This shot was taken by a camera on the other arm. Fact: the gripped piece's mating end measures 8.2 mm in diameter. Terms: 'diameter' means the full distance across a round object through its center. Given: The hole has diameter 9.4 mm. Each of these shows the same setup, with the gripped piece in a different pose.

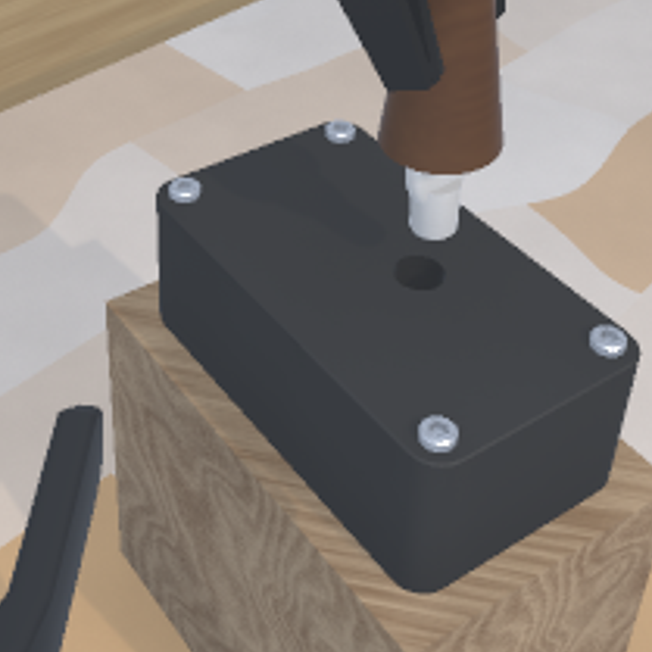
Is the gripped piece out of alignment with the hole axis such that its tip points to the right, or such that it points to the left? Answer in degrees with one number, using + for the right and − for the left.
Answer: 2

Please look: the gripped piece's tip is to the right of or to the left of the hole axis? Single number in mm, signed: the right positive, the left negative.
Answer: 1.4

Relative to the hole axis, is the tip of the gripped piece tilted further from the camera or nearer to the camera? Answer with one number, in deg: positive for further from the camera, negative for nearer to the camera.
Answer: 1

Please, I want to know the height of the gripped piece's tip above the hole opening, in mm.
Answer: 11.1

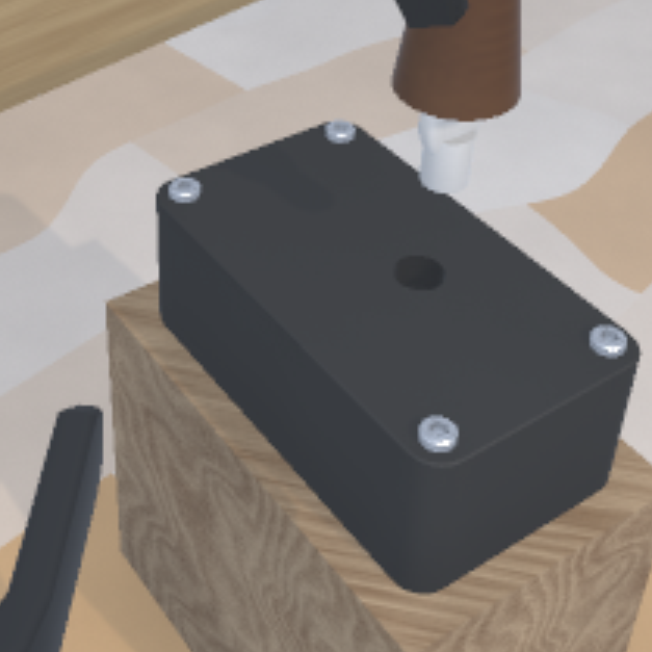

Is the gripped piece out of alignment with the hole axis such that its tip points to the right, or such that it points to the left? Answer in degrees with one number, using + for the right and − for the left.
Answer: 0

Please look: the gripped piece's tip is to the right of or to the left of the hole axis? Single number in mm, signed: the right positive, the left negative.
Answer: 2.3

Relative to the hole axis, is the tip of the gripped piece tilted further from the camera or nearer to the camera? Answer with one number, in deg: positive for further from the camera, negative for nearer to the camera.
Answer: 0

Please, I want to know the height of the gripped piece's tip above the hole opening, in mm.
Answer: 21.7

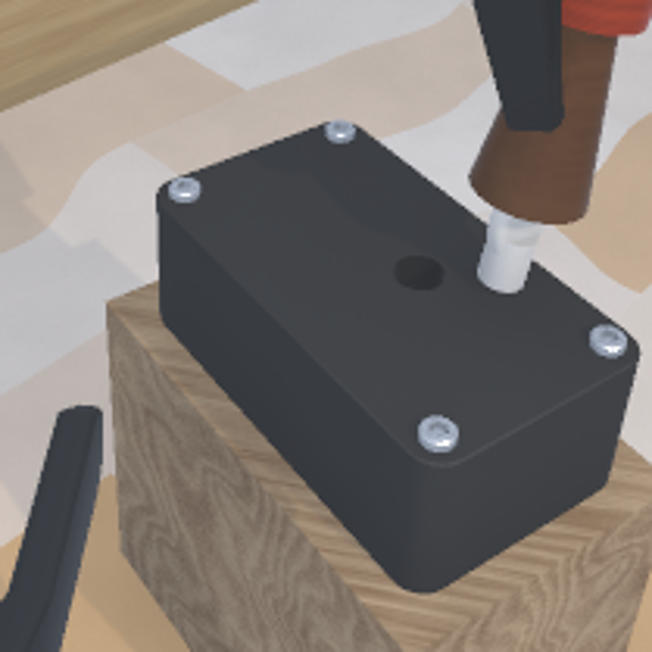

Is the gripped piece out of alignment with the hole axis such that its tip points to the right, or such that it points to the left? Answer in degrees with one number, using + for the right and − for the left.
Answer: -7

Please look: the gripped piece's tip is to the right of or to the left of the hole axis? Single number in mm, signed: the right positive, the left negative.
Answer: 13.9

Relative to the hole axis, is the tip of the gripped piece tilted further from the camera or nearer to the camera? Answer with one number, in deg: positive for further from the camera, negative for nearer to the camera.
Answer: -7

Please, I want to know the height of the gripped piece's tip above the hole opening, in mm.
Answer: 1.3

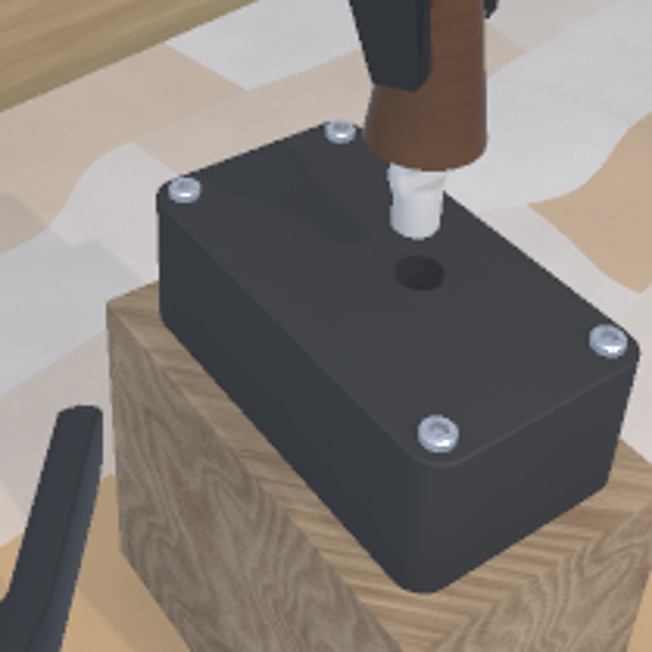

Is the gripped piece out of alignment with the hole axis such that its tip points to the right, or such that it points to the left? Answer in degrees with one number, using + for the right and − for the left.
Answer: 0

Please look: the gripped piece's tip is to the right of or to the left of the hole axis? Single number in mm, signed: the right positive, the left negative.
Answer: -1.7

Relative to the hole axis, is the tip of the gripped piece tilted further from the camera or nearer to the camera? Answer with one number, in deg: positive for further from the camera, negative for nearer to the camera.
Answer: 0

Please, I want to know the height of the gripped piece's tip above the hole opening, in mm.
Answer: 11.1

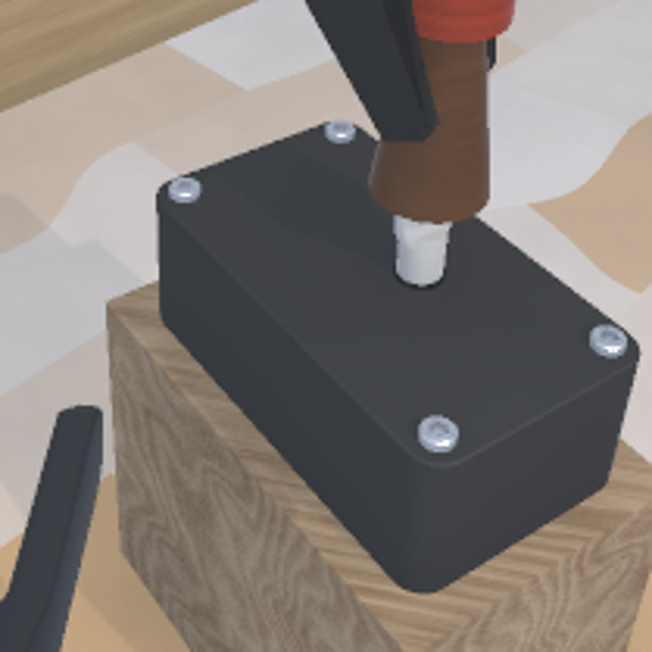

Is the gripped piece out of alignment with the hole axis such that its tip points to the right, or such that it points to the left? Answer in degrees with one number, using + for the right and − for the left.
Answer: 0

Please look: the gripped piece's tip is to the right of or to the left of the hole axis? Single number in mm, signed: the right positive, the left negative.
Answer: 0.0

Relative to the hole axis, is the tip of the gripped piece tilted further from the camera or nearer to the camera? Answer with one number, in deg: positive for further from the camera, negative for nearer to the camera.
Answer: 0

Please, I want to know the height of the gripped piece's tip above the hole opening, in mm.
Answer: 0.6
